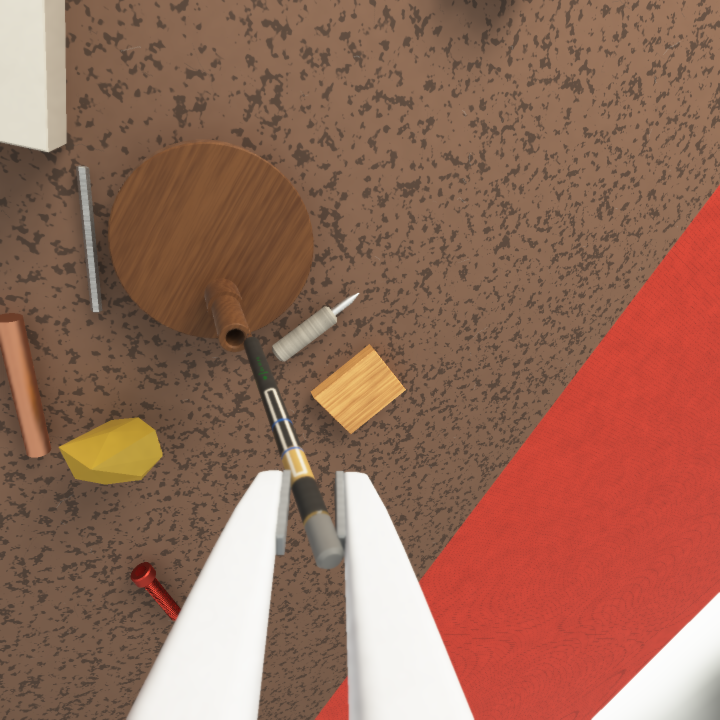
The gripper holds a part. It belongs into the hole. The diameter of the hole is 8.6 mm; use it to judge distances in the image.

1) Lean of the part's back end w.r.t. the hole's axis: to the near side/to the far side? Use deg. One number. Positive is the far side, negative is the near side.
0
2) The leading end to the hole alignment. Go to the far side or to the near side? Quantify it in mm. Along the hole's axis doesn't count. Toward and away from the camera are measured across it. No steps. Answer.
Far side, 0.2 mm
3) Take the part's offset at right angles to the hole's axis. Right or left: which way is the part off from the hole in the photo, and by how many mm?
Right, 6.0 mm
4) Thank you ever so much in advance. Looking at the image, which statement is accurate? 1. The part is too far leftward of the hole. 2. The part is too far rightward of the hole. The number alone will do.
2
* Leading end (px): (248, 334)
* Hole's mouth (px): (235, 338)
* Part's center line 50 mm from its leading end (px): (268, 390)
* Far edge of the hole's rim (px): (238, 346)
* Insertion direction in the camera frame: [-0.35, -0.46, 0.81]
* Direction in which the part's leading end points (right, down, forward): [-0.35, -0.46, 0.81]
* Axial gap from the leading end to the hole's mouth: 0.2 mm
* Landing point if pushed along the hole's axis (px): (248, 334)
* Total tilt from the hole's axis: 0°
